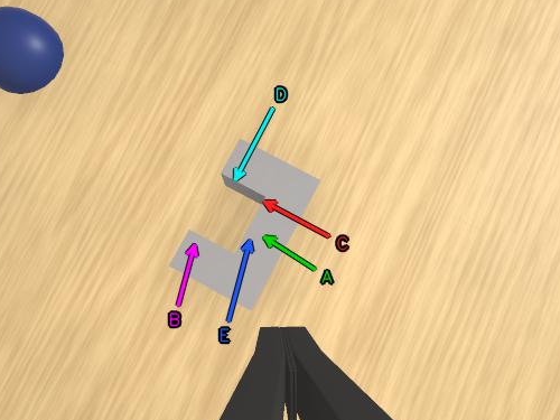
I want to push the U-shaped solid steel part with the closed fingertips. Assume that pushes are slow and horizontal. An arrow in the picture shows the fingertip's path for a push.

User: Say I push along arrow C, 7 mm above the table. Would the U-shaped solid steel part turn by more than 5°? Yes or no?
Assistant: Yes
